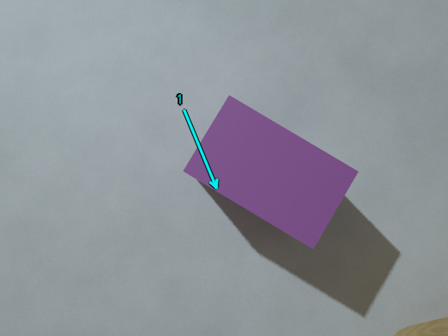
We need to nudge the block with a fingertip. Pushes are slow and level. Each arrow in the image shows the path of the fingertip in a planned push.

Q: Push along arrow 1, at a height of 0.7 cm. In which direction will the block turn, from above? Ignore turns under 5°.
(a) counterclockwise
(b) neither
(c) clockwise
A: a
